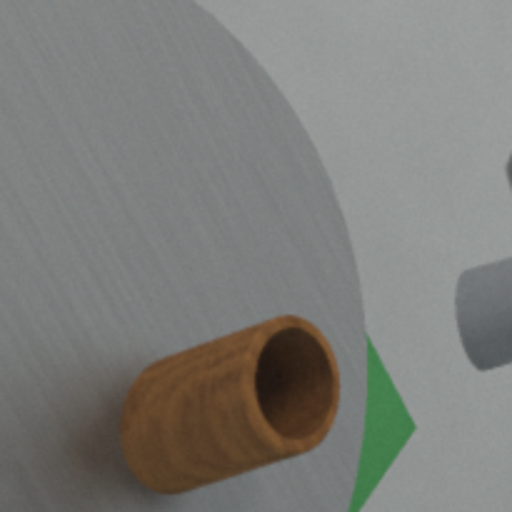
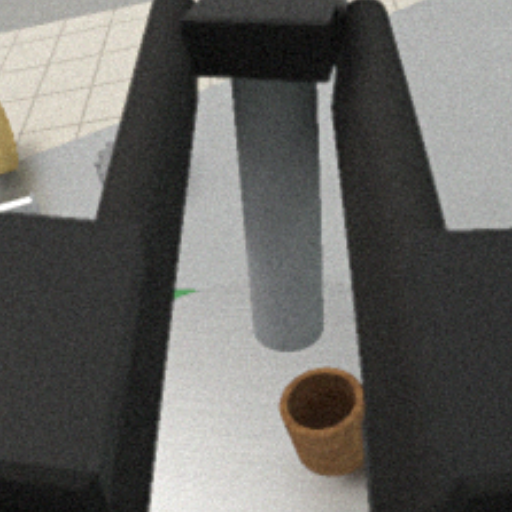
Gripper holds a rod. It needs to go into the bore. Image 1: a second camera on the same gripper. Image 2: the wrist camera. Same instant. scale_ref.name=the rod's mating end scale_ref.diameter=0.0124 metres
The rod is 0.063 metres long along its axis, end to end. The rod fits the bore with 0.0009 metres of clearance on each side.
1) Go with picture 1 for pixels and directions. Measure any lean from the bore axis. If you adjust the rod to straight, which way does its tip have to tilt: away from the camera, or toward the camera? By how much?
Away from the camera, 12 degrees

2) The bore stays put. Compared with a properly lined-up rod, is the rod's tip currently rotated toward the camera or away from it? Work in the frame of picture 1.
The tip is rotated 12° toward the camera.

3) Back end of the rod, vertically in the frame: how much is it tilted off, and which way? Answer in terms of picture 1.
3°, down

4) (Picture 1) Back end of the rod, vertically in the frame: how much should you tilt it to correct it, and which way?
3°, up

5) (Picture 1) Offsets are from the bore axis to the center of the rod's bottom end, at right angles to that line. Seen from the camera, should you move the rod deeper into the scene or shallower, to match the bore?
Deeper

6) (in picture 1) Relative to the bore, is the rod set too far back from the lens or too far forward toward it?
Too far forward toward the lens, 1.9 mm.

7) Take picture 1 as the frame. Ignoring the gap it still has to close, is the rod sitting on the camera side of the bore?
Yes
